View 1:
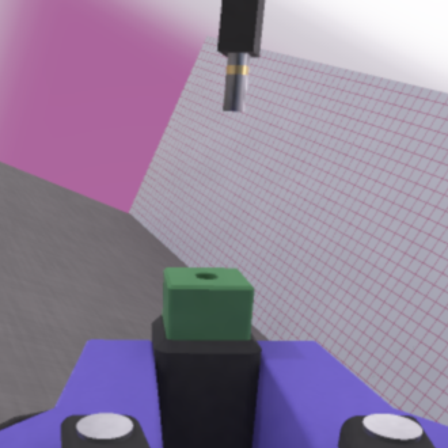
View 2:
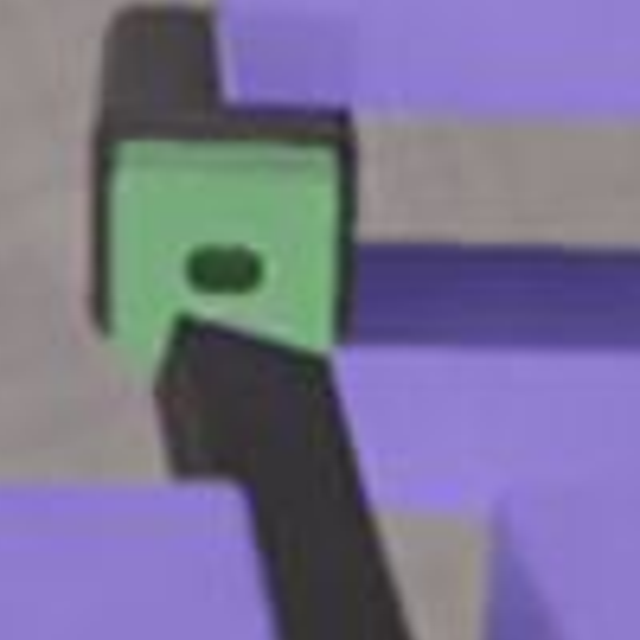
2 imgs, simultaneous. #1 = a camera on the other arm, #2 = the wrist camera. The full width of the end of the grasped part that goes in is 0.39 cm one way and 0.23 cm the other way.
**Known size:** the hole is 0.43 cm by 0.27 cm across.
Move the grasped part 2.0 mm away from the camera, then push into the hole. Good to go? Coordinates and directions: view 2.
Not yet. Tilt the grasped part's back end 3° left, pivoting on its tip. Roll it 16° counterclockwise, as seen from its back end. Then make that move, and push it straight in.

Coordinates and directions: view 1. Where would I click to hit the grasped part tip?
(233, 111)

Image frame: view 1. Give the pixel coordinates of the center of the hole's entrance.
(206, 275)

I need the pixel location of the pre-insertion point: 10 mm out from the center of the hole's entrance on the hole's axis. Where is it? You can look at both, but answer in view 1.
(211, 192)

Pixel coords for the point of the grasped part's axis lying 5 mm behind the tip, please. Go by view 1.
(238, 61)

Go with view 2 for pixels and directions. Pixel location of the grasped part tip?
(232, 338)

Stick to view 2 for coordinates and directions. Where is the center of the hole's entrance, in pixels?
(224, 270)

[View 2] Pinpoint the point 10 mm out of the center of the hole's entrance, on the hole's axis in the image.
(226, 326)

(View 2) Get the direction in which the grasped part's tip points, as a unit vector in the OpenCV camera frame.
[-0.07, -0.43, 0.90]

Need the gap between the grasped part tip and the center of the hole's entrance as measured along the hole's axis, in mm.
18.7 mm

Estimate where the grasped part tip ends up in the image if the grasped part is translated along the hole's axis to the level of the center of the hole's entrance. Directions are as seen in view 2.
(227, 232)

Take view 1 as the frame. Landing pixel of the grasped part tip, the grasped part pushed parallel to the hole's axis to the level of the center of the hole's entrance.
(222, 276)

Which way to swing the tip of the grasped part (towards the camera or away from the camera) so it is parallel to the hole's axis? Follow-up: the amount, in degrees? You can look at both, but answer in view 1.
towards, 3°

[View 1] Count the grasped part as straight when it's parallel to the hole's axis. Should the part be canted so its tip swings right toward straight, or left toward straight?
Right
